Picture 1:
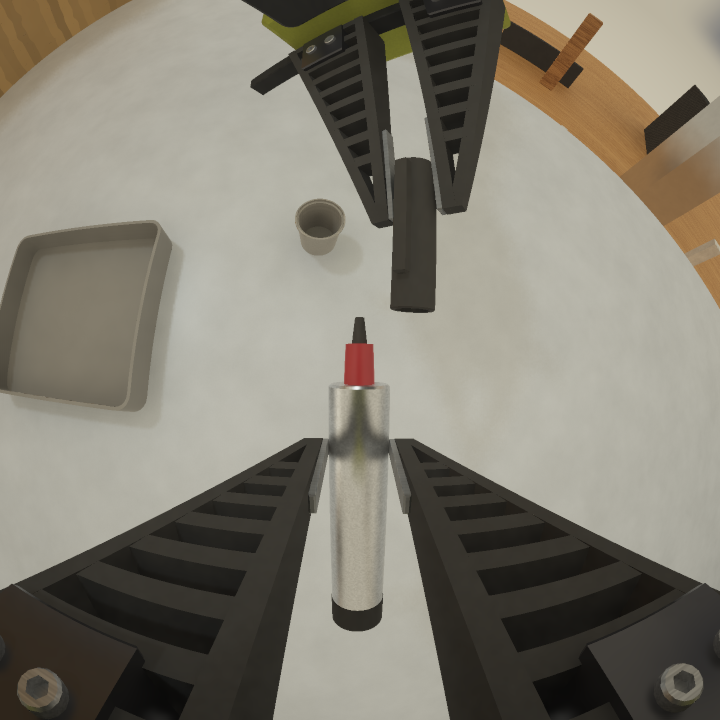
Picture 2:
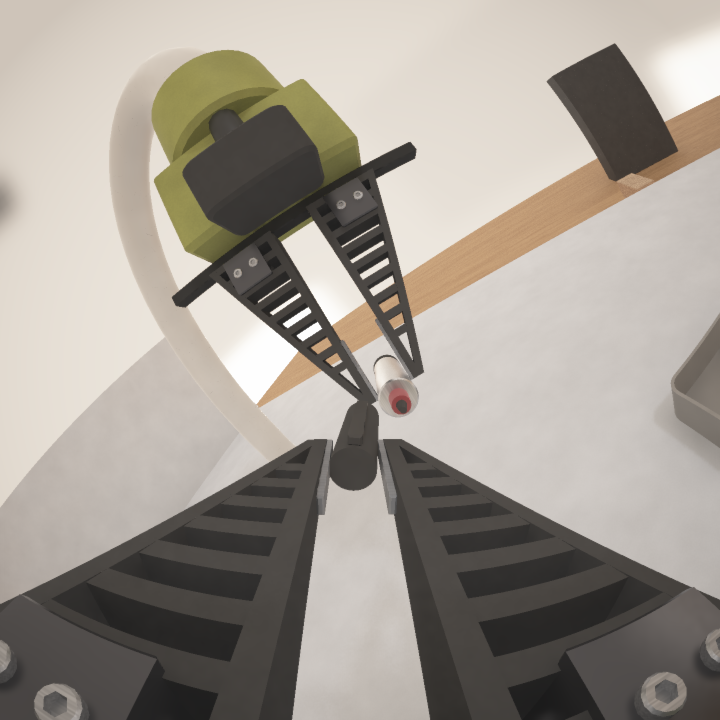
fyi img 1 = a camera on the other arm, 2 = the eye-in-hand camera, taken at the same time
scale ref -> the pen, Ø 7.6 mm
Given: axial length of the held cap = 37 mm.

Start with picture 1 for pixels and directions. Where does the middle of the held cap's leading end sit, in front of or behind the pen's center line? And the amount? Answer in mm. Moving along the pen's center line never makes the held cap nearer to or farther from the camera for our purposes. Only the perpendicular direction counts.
4.3 mm in front
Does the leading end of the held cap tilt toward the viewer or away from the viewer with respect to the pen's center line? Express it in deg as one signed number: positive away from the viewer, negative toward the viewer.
1
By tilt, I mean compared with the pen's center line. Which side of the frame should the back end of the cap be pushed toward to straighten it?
Left
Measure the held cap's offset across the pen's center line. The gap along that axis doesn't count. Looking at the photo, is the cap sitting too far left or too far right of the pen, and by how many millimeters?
Too far right, 12.6 mm
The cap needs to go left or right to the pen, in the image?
Left
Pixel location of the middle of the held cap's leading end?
(412, 310)
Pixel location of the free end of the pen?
(359, 317)
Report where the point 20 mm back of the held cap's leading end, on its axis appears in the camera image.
(414, 228)
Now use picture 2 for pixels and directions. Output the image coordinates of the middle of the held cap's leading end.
(362, 417)
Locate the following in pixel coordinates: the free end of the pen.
(403, 410)
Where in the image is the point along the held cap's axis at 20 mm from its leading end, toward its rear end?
(358, 440)
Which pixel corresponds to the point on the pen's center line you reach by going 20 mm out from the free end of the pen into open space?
(411, 431)
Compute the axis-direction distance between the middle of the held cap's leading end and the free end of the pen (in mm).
1.3
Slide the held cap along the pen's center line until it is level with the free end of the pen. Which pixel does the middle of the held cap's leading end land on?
(362, 416)
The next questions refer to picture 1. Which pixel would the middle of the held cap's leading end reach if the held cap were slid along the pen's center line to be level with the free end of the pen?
(412, 315)
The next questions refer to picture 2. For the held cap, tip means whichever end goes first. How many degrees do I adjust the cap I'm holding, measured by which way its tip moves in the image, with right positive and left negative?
-3°
